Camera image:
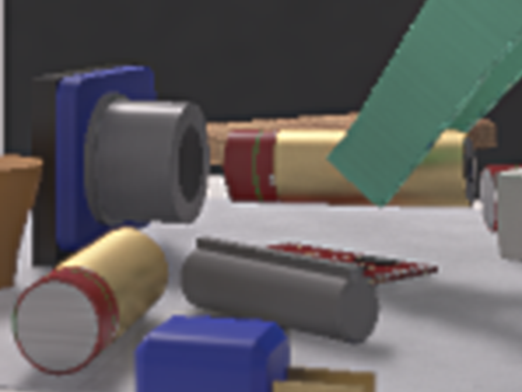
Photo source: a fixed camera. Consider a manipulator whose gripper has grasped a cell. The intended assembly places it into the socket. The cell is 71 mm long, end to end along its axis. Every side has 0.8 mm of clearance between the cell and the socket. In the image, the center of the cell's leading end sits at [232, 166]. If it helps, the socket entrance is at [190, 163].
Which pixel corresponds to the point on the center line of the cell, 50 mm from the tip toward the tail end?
[399, 169]
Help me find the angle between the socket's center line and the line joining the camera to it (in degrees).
70°
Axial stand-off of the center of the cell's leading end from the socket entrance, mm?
14 mm
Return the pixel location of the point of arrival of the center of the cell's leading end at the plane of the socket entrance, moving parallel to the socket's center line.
[189, 164]
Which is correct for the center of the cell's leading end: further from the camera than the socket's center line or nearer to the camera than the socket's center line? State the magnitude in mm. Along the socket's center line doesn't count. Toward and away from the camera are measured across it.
Can't tell exactly from this view: probably between 11 mm nearer and 2 mm further. I'd look again from closer, or from another side.
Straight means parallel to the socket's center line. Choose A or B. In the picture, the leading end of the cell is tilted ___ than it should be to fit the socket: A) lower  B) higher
A
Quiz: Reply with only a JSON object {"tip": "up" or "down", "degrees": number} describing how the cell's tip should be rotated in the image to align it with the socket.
{"tip": "up", "degrees": 2}
